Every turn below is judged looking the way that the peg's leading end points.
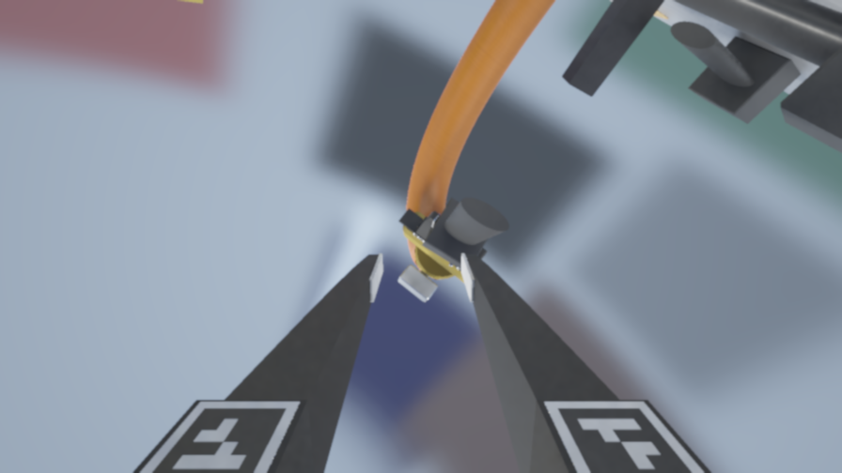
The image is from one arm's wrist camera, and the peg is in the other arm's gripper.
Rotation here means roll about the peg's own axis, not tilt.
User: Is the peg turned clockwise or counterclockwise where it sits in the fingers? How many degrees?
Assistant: 6.4° clockwise

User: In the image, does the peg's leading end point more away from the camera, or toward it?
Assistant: Toward
